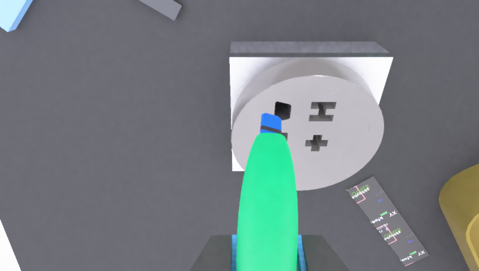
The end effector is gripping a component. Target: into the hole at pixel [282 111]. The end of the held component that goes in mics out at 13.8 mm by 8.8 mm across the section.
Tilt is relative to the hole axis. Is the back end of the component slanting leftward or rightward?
It slants leftward.

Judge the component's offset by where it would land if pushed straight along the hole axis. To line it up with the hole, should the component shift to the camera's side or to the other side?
the other side

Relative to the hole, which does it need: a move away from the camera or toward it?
away

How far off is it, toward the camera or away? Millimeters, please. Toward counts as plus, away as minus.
+20.8 mm

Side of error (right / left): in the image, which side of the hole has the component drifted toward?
Left

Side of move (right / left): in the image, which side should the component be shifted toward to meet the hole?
Right
